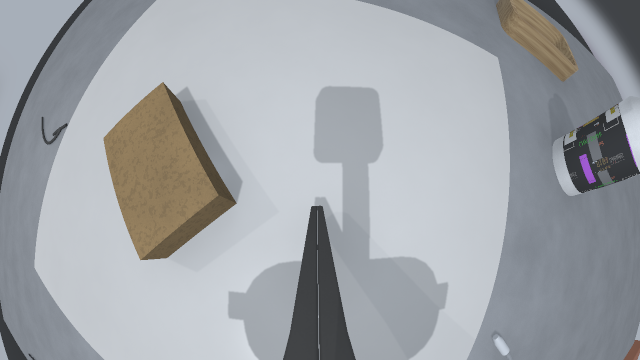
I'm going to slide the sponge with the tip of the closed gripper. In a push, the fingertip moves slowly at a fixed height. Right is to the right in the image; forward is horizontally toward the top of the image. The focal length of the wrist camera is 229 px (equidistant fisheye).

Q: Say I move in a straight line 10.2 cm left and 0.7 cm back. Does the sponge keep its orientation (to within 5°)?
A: No.

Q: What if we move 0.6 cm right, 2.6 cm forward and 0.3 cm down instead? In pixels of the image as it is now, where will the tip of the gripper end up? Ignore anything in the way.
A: [327, 166]

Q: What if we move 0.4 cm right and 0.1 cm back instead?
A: [325, 215]
